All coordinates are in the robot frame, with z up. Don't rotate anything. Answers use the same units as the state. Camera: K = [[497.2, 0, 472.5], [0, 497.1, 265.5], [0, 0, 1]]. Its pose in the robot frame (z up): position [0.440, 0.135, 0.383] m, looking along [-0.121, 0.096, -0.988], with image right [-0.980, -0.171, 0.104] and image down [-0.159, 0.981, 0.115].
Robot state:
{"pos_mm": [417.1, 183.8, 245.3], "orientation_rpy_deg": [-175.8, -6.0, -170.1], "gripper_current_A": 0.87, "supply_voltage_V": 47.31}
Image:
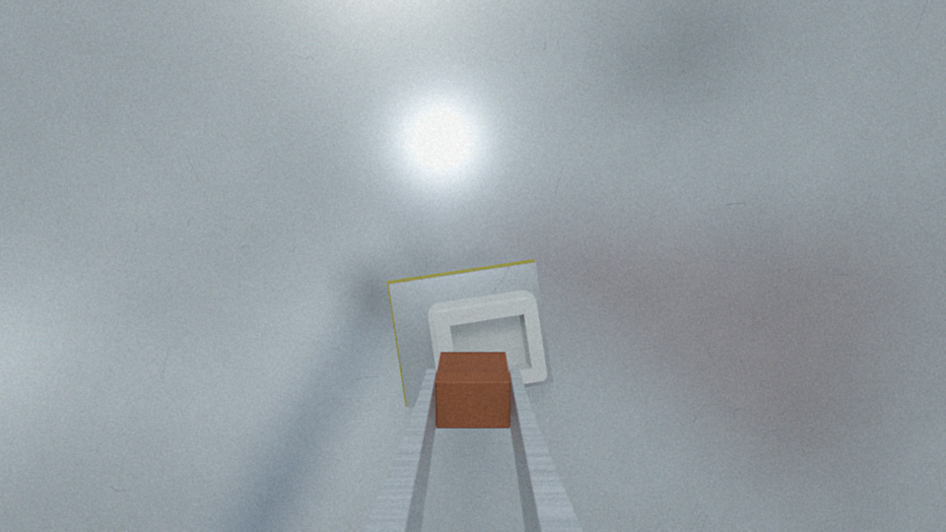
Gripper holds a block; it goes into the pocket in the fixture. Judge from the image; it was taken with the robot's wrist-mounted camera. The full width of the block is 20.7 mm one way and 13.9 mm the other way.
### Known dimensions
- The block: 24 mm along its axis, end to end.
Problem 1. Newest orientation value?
[-175.8, -6.0, -170.1]
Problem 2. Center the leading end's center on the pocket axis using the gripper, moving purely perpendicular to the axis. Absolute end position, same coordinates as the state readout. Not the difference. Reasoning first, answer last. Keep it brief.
Now at [417.1, 183.8, 245.3]
Move by [-5.5, -7.7, -0.7]
x: 417.1 - 5.5 = 411.6
y: 183.8 - 7.7 = 176.1
z: 245.3 - 0.7 = 244.6
=> [411.6, 176.1, 244.6]
